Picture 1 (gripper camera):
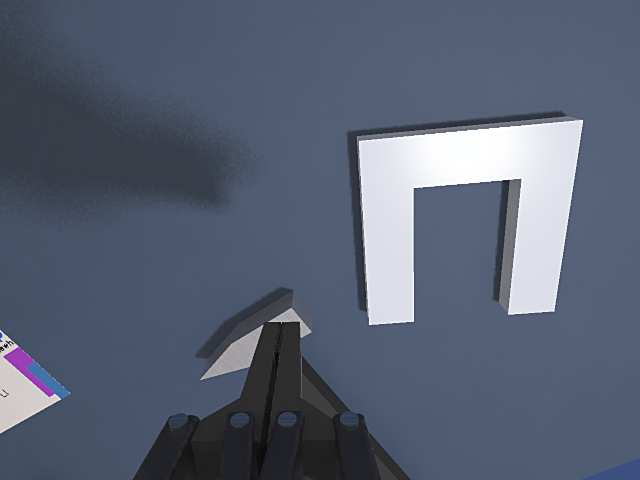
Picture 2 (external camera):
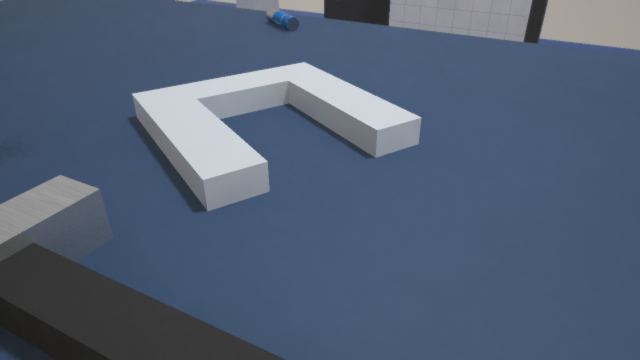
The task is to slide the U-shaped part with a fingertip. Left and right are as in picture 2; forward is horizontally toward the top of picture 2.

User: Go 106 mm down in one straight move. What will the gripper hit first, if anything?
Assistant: Nothing
